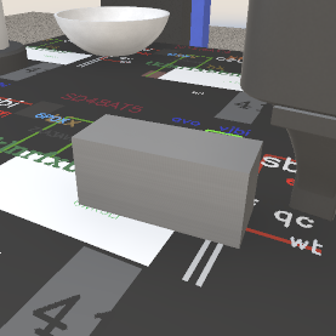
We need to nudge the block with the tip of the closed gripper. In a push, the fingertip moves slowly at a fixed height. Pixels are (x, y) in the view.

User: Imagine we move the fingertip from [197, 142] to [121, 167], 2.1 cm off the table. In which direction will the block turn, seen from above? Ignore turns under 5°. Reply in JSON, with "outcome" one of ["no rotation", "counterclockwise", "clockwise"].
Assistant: {"outcome": "counterclockwise"}
